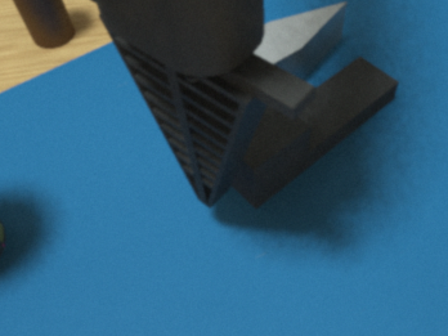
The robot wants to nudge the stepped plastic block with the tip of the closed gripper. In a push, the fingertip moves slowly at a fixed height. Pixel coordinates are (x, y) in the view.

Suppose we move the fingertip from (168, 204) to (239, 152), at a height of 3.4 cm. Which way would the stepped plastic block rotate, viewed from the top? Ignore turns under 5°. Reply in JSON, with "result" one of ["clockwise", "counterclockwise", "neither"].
{"result": "neither"}
